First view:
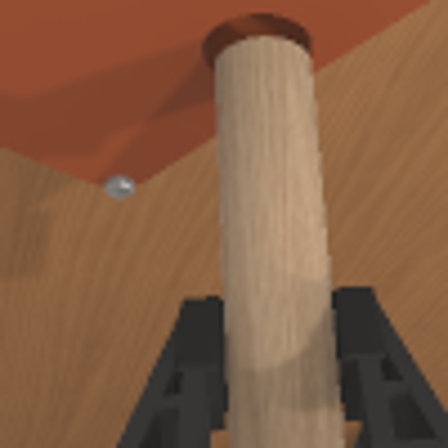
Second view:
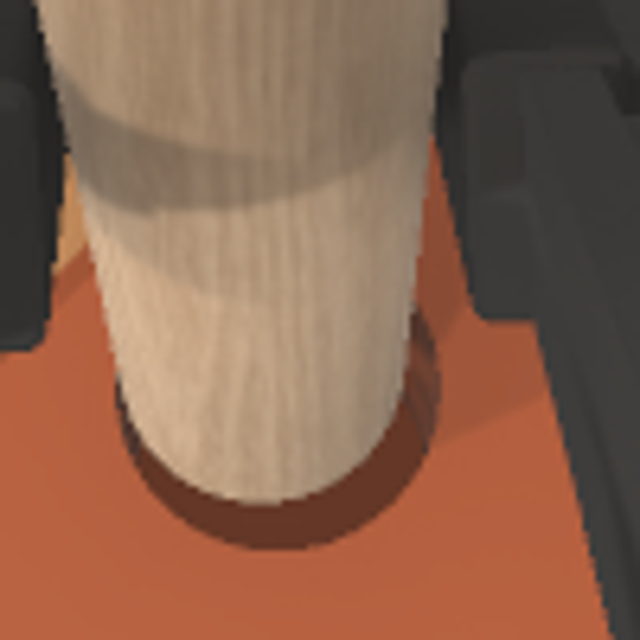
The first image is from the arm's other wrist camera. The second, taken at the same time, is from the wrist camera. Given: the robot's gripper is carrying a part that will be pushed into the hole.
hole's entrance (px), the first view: (257, 48)
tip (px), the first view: (263, 66)
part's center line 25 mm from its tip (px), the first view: (270, 192)
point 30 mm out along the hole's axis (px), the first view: (265, 199)
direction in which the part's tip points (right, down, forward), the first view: [-0.07, -0.90, 0.43]
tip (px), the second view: (262, 357)
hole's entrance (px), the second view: (278, 385)
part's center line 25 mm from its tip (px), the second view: (256, 236)
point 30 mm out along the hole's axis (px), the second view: (273, 243)
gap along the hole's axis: 3.2 mm
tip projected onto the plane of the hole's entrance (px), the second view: (263, 370)
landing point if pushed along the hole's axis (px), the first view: (262, 51)
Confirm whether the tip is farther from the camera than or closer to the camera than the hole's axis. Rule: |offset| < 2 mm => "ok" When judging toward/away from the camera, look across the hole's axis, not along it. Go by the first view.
ok
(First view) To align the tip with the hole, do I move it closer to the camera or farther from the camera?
closer
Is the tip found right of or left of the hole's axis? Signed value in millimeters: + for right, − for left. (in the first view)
+0.9
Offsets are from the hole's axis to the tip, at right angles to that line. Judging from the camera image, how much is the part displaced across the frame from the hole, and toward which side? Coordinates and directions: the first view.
0.9 mm toward the right
